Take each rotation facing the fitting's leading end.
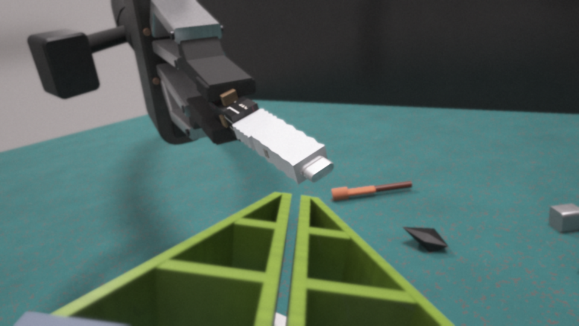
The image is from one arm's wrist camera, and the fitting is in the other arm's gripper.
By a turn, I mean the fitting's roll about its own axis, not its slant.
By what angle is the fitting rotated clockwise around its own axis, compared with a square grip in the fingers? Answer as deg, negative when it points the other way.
-15
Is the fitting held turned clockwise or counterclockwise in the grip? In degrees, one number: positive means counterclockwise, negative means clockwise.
15
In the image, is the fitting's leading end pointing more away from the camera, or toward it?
Toward
